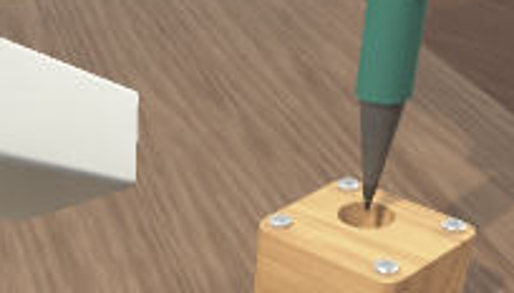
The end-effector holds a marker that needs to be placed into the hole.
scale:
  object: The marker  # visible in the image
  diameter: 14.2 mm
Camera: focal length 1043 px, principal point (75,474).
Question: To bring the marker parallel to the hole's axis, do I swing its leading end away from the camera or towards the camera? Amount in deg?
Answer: 0 deg

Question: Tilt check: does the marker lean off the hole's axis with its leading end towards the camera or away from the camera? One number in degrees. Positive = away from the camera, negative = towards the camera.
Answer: 0
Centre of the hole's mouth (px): (366,215)
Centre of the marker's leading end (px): (366,209)
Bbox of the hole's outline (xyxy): [337, 201, 395, 229]
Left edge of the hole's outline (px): (337,212)
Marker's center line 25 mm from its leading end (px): (379,121)
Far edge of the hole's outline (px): (368,202)
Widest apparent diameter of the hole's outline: 58 px
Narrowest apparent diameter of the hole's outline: 27 px
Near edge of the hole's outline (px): (364,228)
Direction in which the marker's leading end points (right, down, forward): [0.05, 0.75, 0.66]
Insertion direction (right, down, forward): [0.05, 0.75, 0.66]
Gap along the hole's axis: 1.6 mm
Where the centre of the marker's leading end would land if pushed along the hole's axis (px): (365,214)
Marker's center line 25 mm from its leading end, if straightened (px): (379,121)
